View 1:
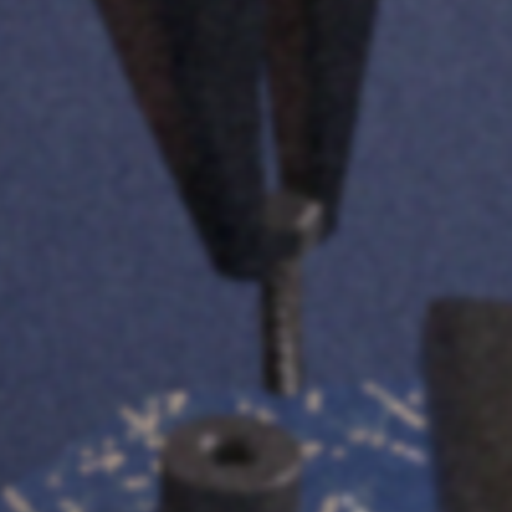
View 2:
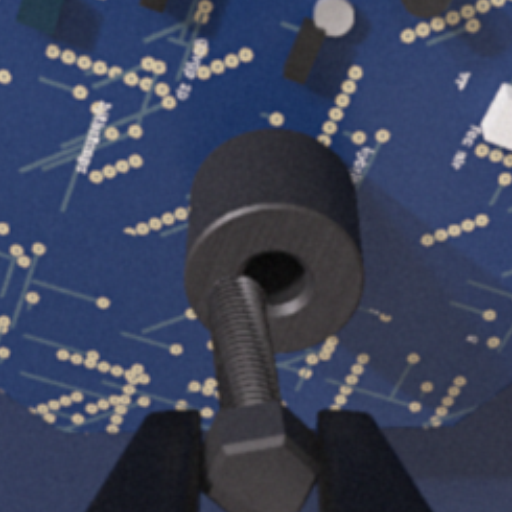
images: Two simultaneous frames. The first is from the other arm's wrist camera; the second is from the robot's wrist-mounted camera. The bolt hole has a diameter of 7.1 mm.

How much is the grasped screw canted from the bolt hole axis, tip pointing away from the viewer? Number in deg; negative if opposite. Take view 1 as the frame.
+4.5

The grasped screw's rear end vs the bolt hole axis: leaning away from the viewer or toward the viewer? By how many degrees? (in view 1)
toward, 4.5°

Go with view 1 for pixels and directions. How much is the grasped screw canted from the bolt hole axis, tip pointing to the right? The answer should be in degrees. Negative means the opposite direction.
+3.3

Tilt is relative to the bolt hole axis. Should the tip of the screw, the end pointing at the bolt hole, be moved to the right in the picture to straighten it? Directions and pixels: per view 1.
No
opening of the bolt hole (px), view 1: (231, 450)
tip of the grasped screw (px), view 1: (282, 386)
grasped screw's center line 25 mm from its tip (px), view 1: (278, 227)
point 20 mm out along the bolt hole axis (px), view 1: (235, 321)
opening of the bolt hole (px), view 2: (274, 283)
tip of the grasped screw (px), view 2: (235, 297)
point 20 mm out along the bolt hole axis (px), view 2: (276, 398)
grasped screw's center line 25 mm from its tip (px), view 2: (259, 461)
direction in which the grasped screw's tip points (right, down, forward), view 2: [-0.10, -0.63, 0.77]
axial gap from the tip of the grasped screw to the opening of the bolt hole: 10.2 mm
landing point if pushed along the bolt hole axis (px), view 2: (236, 243)
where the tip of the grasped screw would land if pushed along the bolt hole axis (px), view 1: (279, 450)
